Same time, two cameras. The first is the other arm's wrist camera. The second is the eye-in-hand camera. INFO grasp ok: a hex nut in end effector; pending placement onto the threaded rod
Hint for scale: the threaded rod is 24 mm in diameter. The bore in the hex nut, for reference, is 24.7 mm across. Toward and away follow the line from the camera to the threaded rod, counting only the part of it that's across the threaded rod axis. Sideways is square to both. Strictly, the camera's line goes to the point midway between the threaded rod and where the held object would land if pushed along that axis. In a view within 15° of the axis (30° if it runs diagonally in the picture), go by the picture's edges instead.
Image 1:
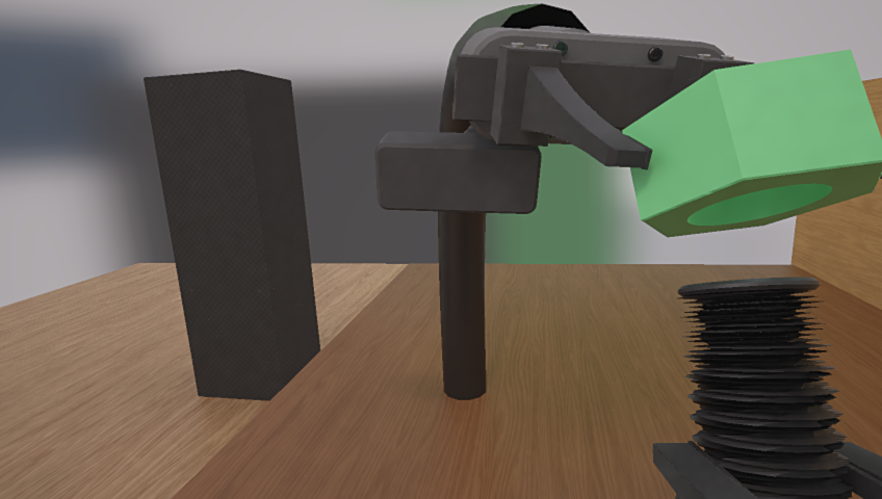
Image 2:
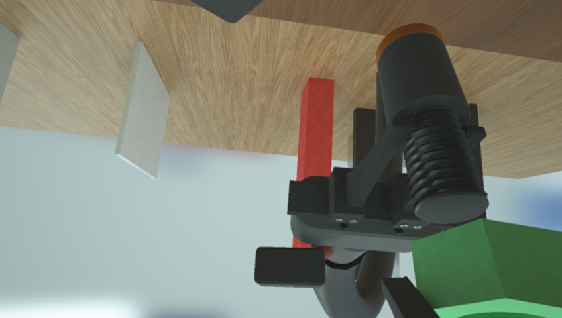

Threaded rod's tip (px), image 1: (743, 283)
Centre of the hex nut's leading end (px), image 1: (755, 207)
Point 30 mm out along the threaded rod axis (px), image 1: (724, 134)
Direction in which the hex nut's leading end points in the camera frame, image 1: [0.10, 0.97, -0.24]
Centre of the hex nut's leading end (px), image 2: (482, 253)
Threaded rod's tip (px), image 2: (450, 210)
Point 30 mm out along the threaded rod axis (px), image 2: (476, 305)
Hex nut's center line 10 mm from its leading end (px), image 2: (491, 286)
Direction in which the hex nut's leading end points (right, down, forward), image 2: [0.15, -0.76, 0.64]
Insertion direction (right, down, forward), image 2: [0.07, -0.81, 0.58]
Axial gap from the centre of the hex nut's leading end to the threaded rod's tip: 15.2 mm
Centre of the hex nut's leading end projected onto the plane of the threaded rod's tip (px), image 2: (468, 209)
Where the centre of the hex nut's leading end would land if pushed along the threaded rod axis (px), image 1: (765, 283)
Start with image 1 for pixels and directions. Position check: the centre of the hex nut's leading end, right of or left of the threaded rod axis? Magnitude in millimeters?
3.5 mm right
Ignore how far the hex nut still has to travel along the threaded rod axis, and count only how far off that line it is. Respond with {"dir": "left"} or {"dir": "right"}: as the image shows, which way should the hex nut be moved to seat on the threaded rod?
{"dir": "left"}
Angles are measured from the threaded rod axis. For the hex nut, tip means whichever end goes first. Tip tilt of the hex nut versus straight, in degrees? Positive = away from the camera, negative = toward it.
-1.6°
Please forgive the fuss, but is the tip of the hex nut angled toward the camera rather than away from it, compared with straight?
Yes
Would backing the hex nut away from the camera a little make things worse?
Yes
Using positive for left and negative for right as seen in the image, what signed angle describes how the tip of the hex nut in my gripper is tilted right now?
-5.7°
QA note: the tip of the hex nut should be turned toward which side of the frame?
Left
